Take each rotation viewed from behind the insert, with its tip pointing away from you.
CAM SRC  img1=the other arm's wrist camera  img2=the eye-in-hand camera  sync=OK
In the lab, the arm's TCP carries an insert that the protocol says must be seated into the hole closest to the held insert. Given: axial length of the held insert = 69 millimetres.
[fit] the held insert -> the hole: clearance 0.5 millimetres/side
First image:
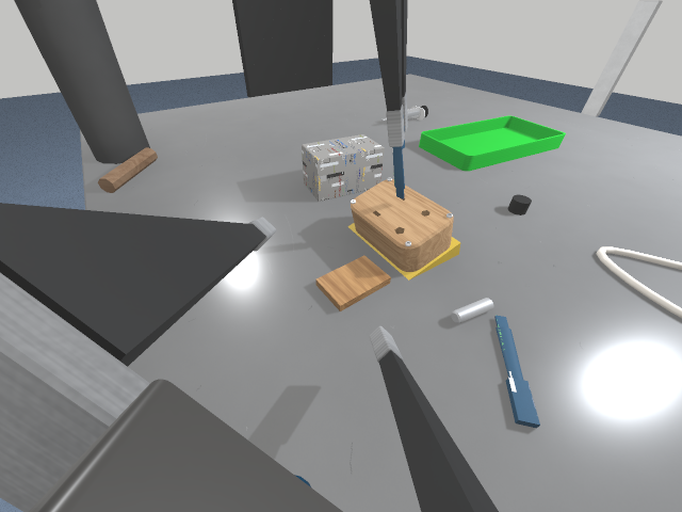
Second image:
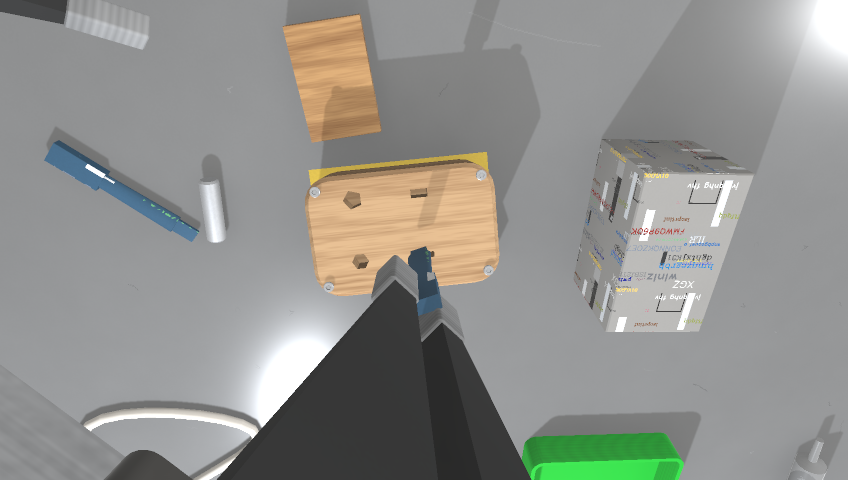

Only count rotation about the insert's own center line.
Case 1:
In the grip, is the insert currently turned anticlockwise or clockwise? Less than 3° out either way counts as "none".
Clockwise

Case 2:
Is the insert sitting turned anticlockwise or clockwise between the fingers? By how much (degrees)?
28° clockwise
